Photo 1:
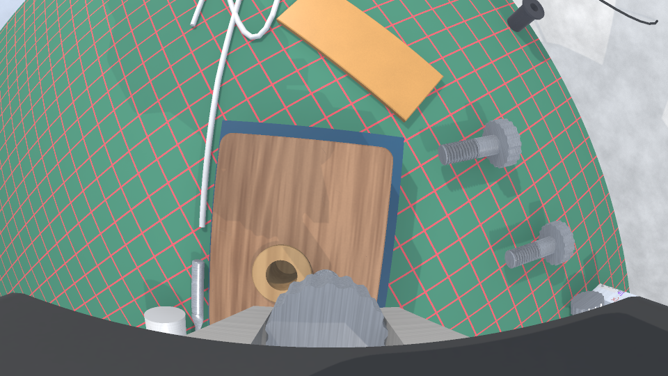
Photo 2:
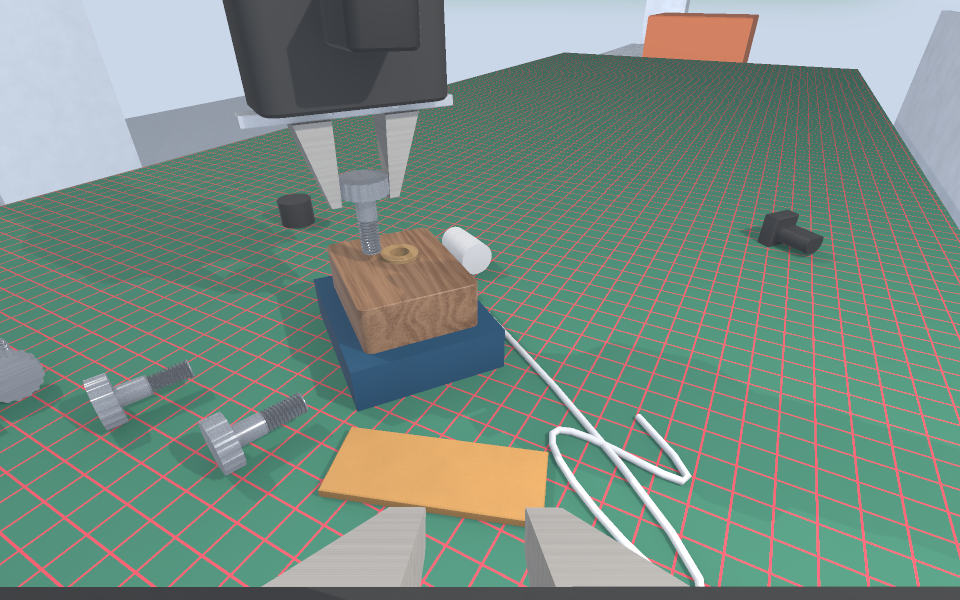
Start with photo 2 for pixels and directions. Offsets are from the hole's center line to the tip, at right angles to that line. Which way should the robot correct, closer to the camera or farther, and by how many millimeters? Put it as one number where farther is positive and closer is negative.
+3.8 mm
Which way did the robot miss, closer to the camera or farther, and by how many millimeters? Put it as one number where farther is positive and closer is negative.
-3.8 mm
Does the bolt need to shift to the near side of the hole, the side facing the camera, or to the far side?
far
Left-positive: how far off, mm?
16.6 mm
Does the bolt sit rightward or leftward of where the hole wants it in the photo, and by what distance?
Leftward, 16.6 mm
